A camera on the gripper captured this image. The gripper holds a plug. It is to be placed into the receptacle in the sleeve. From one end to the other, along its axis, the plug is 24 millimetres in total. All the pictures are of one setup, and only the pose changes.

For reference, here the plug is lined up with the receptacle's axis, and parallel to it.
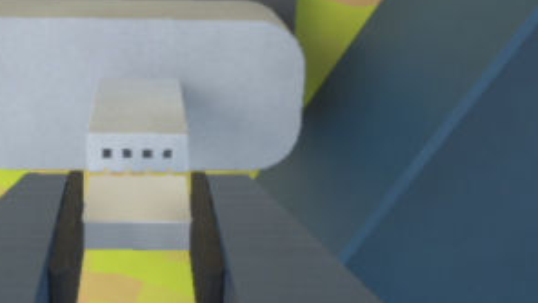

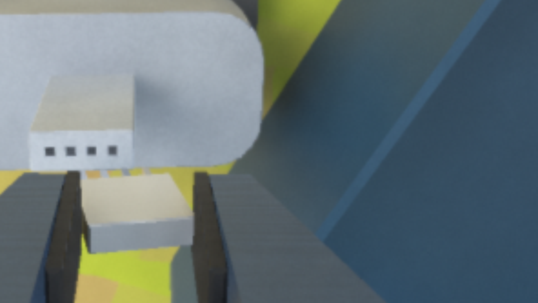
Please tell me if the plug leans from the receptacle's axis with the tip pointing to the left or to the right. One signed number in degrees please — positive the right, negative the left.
-11.1
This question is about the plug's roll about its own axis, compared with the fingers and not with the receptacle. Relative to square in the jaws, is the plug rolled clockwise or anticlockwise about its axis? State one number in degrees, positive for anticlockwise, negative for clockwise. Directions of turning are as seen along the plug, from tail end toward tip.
0.0
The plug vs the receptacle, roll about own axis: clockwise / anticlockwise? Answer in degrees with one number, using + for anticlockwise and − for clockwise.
-1.6
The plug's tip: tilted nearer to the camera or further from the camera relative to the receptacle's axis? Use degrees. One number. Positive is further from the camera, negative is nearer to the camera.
1.8

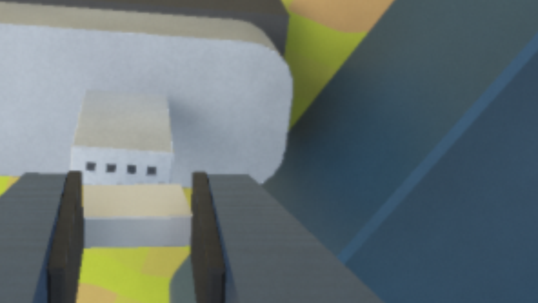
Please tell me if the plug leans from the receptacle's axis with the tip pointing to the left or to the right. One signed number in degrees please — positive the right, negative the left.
-3.0
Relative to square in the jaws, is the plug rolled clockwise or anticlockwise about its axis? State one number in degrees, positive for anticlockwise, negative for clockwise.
0.2
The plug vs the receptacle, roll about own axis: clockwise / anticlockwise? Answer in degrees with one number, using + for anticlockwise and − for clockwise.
3.7
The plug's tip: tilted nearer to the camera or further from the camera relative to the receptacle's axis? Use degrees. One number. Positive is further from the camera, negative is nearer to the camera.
7.0

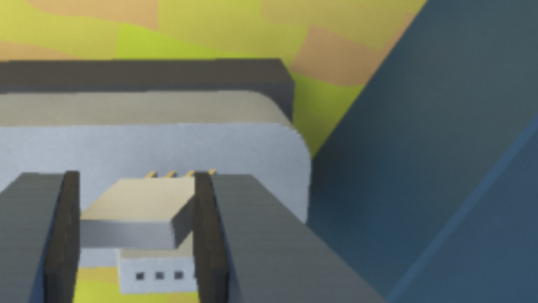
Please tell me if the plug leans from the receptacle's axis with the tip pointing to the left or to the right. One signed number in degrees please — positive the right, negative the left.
26.5
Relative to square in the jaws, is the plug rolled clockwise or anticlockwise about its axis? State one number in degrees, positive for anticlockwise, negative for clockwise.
11.0
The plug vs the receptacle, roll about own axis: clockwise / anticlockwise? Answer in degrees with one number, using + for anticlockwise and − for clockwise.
11.0
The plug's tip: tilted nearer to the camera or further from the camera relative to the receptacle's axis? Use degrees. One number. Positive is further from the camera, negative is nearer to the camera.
7.6

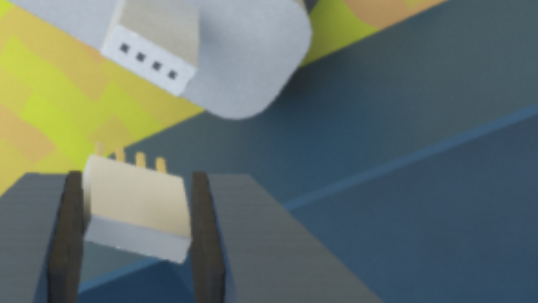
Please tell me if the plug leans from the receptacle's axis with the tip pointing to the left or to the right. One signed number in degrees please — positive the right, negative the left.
-7.8
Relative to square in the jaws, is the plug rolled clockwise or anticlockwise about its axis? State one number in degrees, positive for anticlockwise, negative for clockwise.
-18.4
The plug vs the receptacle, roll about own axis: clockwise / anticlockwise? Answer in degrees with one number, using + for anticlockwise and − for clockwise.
10.5
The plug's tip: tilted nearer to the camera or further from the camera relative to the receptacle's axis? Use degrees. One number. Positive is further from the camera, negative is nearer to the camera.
-0.6

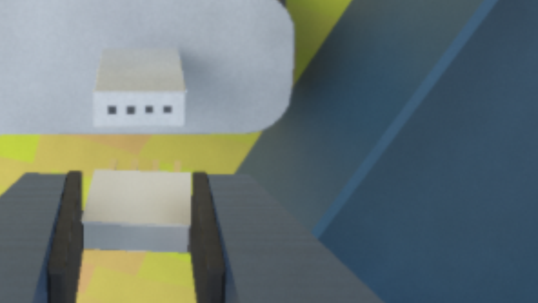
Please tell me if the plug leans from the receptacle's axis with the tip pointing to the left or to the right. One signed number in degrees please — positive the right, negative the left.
3.6
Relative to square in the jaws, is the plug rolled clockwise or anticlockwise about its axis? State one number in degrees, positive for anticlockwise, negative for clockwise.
0.1
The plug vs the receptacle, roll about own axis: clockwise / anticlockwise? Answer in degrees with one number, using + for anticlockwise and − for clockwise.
-0.7
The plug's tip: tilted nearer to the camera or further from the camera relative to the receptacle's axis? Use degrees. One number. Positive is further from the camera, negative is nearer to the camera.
-4.3

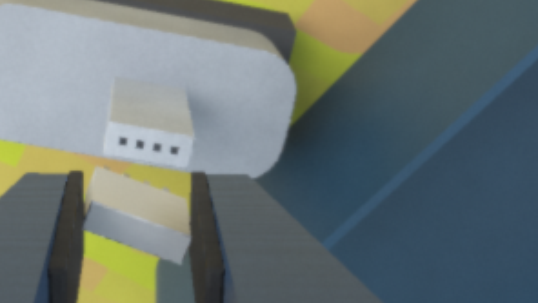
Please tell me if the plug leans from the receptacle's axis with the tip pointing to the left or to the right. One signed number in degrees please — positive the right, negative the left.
-0.7
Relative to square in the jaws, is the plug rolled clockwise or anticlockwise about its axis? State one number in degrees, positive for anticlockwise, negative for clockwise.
-20.9
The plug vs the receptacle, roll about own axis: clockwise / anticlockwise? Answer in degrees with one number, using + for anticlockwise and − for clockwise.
-10.7
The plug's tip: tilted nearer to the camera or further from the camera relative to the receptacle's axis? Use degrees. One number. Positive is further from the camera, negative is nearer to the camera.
4.2

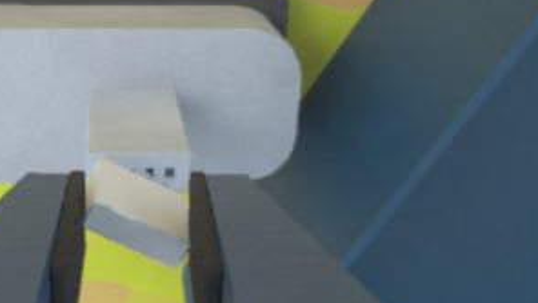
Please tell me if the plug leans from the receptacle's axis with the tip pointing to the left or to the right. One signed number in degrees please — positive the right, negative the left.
2.4
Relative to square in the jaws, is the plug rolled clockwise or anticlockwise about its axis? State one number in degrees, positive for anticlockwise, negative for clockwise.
-26.4
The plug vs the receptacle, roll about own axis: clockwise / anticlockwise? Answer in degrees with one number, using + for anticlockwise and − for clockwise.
-26.4
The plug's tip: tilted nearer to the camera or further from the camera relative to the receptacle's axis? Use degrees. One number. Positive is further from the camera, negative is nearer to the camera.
1.3
